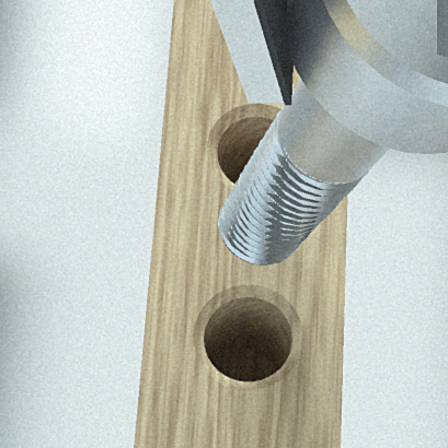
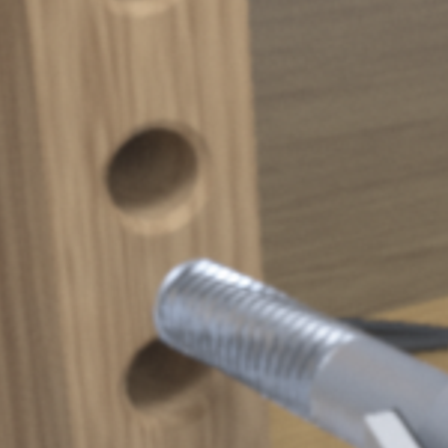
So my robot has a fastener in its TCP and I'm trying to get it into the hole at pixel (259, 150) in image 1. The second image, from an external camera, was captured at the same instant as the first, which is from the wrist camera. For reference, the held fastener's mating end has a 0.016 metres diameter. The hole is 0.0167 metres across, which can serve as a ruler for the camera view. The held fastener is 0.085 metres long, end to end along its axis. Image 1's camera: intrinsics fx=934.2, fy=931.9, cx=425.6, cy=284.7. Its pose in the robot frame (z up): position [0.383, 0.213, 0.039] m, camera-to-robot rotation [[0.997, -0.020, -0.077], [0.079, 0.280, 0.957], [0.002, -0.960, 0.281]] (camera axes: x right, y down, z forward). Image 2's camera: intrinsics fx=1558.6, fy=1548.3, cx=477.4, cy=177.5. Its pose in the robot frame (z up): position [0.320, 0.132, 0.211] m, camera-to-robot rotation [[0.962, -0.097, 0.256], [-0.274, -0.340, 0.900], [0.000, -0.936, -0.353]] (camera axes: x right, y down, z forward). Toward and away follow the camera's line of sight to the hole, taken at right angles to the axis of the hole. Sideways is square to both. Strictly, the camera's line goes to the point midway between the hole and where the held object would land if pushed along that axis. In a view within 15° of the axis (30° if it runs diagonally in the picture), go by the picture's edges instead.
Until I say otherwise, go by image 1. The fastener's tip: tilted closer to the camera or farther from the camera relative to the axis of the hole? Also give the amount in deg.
Closer, 1°

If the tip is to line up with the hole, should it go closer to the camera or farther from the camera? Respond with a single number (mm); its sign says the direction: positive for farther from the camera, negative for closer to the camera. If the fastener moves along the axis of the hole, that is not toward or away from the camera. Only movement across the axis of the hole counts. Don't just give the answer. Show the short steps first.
Image 1: tip at (259, 226), hole at (259, 150)
Image 2: tip at (191, 301), hole at (158, 177)
Let g be the gap along the axis, d the offset away from image 1's camera, and s the offset to the right in image 1
s ≈ 2.1 mm
In image 1 it looks -14.0 mm out along the axis: 0.41 g + 0.91 d - 0.01 s = -14.0
In image 2 it looks 17.2 mm out along the axis: 0.48 g - 0.58 d + 0.66 s = 17.2
Solving: g = 9.3 mm, d = -19.6 mm
=> 19.6

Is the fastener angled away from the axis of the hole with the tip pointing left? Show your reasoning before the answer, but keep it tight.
Tip at (259, 226)
50 mm back along its center line: (347, 111)
If it were straight, that would be at (279, 104)
The difference has a component of 68.7 px right
At about 7.34 px/mm, that's 68.7 / 7.34 = 9.4 mm
Its rear end leans asin(9.4 / 50) = 11° that way, so its tip points left
=> Yes
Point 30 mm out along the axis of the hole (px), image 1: (269, 78)
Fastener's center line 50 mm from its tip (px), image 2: (385, 402)
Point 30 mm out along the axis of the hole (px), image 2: (233, 234)
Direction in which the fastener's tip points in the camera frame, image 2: [-0.70, -0.25, 0.68]
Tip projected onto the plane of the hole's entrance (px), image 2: (169, 282)
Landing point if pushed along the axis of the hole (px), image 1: (257, 242)

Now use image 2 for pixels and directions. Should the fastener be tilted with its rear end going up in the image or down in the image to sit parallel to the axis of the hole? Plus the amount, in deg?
Down, 8°
